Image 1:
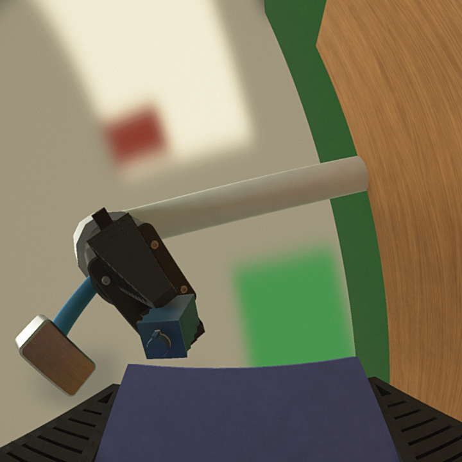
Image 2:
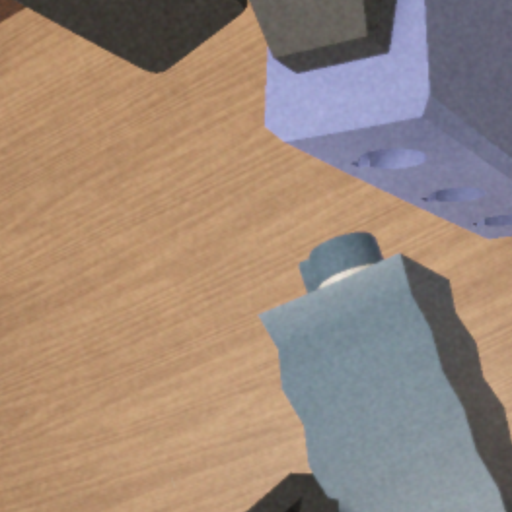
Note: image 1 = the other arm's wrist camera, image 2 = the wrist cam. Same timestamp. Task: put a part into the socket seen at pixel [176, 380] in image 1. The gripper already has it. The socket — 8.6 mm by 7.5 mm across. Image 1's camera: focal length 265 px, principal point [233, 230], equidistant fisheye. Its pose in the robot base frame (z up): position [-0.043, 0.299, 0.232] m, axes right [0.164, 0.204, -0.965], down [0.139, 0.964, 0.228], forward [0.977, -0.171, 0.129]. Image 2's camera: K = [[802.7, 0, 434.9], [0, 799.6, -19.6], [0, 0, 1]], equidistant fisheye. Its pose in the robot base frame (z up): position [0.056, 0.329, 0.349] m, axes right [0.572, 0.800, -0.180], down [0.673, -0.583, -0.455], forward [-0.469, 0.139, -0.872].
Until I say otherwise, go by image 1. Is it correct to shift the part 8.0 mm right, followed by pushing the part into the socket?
No. Tilt the part's back end 7.2° left and 18.3° closer to the camera, pivoting on its tip. Roll it 6.8° counterclockwise, as seen from its back end. Then make that move, and slide it straight in.
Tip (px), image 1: [157, 348]
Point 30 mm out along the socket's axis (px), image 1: [189, 316]
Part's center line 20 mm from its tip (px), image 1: [171, 324]
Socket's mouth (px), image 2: [393, 158]
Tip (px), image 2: [341, 247]
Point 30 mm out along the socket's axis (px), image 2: [404, 436]
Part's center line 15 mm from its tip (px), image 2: [394, 388]
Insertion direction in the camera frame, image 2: [-0.05, -0.87, 0.50]
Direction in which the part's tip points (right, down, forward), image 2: [-0.36, -0.74, 0.56]
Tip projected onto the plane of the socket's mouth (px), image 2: [340, 143]
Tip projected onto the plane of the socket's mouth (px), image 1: [149, 374]

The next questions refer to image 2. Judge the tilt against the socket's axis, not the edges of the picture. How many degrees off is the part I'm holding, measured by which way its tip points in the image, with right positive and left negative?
-17.7°

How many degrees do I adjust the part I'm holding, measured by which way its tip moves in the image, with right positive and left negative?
17.7°
